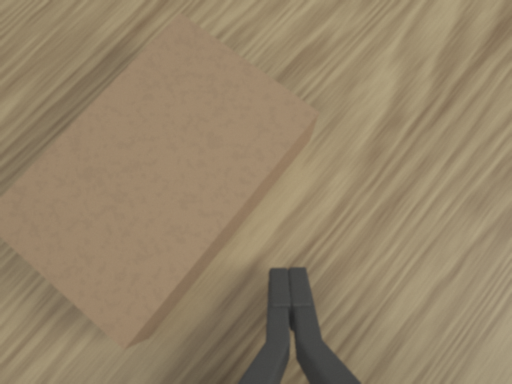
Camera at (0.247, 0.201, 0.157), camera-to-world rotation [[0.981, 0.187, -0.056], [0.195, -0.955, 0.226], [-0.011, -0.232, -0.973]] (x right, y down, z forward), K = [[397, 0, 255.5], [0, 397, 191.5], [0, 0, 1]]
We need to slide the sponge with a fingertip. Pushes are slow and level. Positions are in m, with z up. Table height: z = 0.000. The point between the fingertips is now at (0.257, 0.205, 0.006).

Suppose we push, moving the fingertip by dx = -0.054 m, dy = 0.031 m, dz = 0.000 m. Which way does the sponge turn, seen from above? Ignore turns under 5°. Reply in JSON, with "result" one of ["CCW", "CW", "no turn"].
{"result": "no turn"}
